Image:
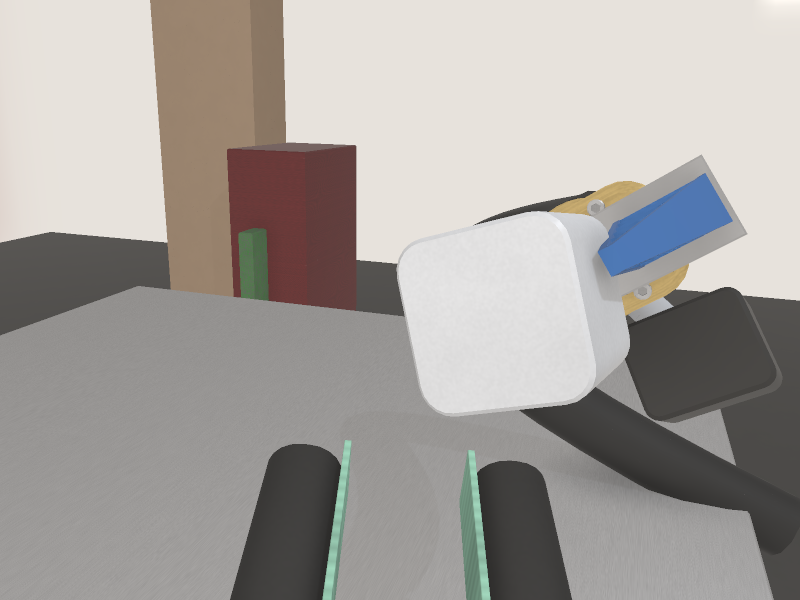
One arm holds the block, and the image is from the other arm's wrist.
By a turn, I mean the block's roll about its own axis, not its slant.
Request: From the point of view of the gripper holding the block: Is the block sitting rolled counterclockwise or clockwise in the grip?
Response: Counterclockwise
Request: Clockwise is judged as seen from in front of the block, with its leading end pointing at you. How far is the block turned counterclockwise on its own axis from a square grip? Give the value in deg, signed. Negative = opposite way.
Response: -17
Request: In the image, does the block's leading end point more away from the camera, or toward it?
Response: Toward
